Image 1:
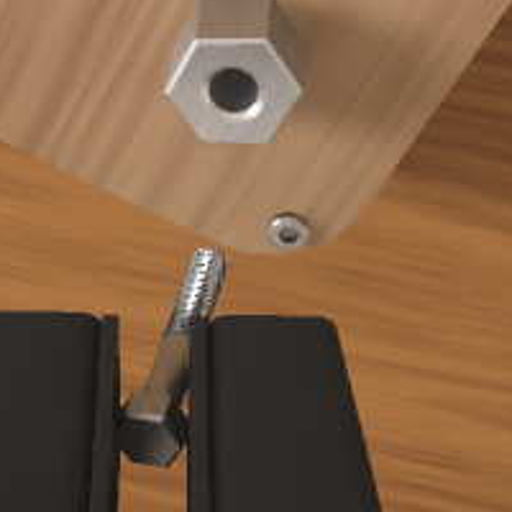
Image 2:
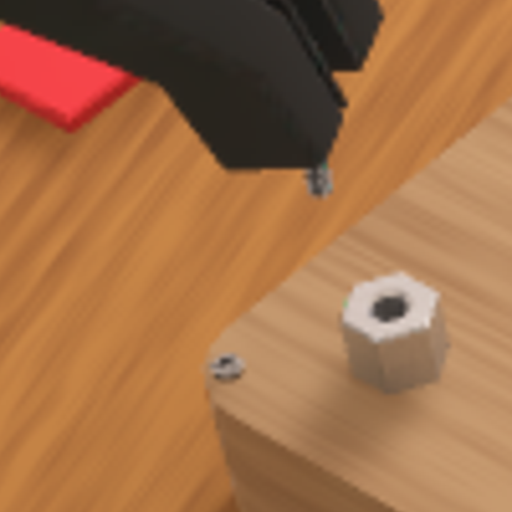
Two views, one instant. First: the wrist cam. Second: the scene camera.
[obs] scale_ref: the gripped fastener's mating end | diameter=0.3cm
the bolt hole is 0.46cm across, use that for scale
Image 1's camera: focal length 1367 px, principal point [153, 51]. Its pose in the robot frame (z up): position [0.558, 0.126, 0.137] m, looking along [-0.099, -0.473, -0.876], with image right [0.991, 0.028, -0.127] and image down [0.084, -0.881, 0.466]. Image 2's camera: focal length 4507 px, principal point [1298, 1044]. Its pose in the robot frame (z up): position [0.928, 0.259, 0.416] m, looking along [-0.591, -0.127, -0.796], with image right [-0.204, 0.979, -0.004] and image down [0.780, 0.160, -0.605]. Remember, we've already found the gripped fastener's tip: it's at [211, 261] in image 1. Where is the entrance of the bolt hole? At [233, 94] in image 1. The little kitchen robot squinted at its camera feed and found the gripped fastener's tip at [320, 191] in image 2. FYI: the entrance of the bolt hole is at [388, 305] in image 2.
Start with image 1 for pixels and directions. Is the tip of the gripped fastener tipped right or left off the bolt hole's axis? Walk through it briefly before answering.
Tip at [211, 261]
20 mm back along its center line: [148, 435]
If it were straight, that would be at [184, 438]
The difference has a component of 35.9 px left
At about 14.75 px/mm, that's 35.9 / 14.75 = 2.4 mm
Its rear end leans asin(2.4 / 20) = 7° that way, so its tip points right
Answer: right
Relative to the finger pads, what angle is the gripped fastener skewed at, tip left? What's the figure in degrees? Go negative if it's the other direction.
-13
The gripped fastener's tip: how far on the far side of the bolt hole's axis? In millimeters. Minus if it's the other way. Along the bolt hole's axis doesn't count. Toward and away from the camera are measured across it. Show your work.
Image 1: tip at [211, 261], bolt hole at [233, 94]
Image 2: tip at [320, 191], bolt hole at [388, 305]
Let g be the gap along the axis, d the offset away from image 1's camera, and s the offset to the right in image 1
s ≈ 0.3 mm
In image 1 it looks 13.5 mm out along the axis: 0.5 g + 0.87 d = 13.5
In image 2 it looks 14.7 mm out along the axis: 0.74 g + 0.35 d - 0.57 s = 14.7
Solving: g = 17.5 mm, d = 5.4 mm
Answer: 5.4
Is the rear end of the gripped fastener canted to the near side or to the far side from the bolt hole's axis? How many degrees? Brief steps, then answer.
If it were straight, the gripped fastener would be seen about 37° from end-on
It's seen about 39° from end-on
Its rear end leans 39 - 37 = 2° to the far side, so its tip points to the near side
Answer: 2° to the far side
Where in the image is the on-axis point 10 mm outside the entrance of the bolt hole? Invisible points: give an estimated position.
[223, 153]
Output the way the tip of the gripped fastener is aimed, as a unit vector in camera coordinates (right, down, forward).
[0.25, -0.46, 0.85]
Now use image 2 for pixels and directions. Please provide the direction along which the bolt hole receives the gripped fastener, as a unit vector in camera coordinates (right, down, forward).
[0.00, 0.60, 0.80]
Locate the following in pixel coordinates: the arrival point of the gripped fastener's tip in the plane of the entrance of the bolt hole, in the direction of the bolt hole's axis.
[345, 298]
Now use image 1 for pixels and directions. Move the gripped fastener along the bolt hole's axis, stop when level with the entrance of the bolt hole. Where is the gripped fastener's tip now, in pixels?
[228, 147]
